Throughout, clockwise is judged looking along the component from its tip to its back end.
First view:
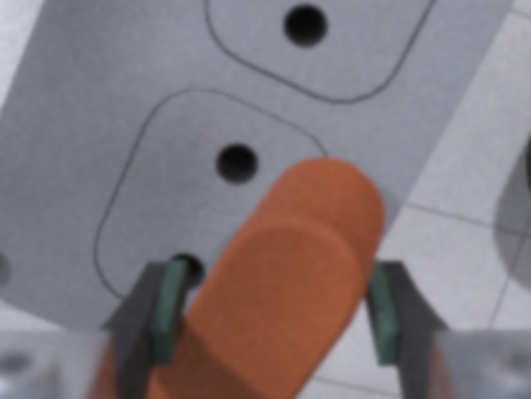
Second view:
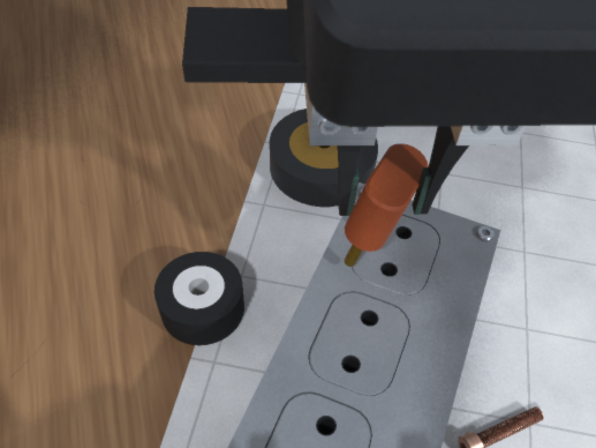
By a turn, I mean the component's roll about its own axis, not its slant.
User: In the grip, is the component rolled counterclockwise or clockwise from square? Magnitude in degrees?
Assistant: Counterclockwise, 30°
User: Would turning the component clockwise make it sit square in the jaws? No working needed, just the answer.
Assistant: Yes
